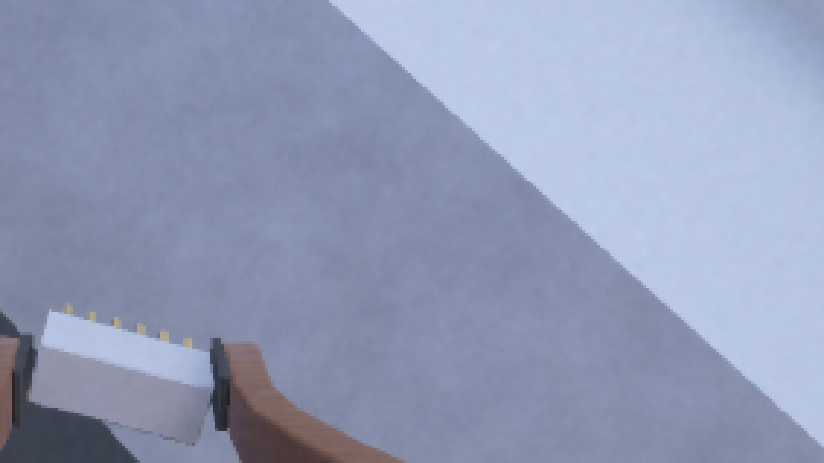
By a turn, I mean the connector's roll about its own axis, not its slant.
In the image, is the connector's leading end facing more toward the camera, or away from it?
away
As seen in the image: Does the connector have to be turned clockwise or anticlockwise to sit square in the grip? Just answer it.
anticlockwise
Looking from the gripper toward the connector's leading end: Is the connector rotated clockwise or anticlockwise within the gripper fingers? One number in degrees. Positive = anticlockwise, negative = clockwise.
-14
